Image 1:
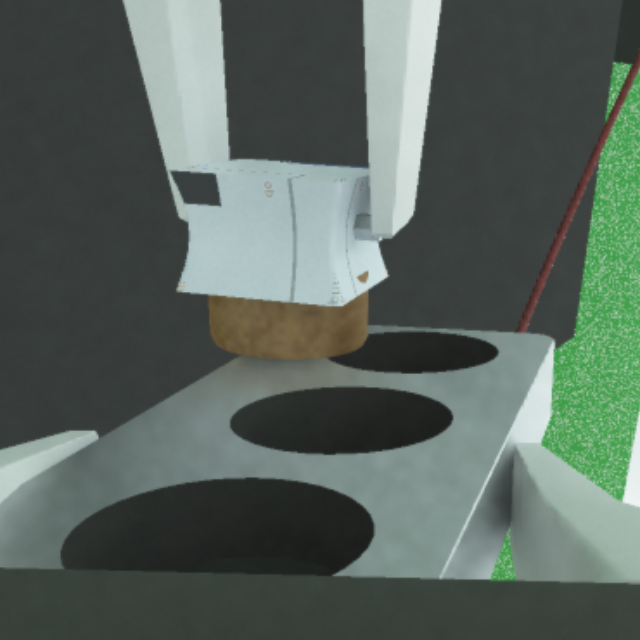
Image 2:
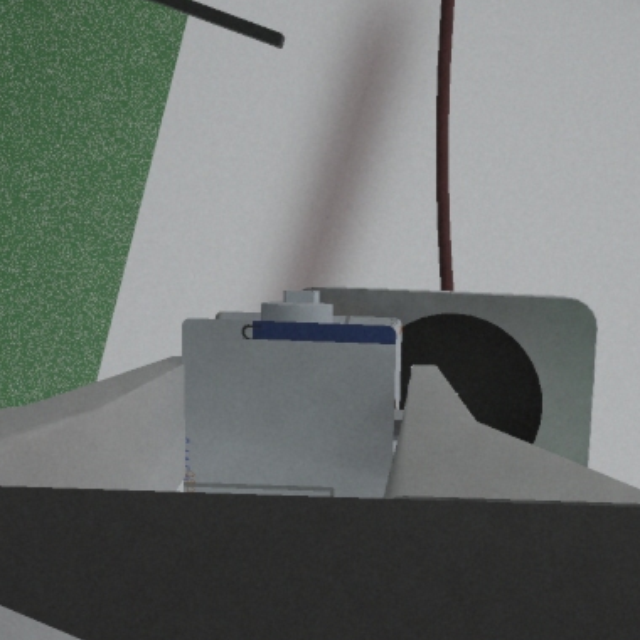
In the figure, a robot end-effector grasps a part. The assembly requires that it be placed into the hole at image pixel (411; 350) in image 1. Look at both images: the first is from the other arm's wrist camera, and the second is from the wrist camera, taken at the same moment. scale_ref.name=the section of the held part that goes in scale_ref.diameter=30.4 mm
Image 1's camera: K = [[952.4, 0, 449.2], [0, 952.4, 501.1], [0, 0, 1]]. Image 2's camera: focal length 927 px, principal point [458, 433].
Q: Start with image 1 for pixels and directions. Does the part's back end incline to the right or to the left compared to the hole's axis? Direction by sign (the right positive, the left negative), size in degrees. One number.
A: 2
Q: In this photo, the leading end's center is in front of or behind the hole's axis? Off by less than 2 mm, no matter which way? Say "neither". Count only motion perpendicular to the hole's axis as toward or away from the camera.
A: Behind
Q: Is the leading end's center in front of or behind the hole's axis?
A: Behind
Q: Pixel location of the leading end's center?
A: [290, 339]
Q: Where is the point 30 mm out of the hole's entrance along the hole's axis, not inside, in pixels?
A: [410, 186]
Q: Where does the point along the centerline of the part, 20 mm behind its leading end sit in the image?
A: [288, 235]
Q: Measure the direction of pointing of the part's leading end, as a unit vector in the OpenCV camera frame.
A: [-0.05, 0.92, 0.40]
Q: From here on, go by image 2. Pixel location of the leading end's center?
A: [316, 401]
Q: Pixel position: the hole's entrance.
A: [450, 405]
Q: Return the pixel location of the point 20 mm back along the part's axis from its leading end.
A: [300, 419]
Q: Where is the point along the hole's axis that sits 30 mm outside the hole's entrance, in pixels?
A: [444, 432]
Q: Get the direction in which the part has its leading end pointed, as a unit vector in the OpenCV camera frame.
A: [-0.02, -0.18, 0.98]
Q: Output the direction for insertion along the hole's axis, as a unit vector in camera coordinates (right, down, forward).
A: [0.02, -0.17, 0.99]
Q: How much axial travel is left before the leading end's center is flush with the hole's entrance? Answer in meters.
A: 0.0008 m
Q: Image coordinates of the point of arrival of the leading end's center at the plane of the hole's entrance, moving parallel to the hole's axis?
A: [316, 400]
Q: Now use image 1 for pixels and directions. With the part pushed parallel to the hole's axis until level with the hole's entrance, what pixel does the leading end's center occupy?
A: [290, 343]
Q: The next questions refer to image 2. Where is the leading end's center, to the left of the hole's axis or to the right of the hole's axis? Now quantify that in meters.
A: 0.0245 m left
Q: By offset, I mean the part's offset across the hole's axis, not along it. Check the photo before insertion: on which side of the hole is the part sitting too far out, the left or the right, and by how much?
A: The left, 24.5 mm
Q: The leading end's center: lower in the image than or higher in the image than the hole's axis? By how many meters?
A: 0.0008 m higher
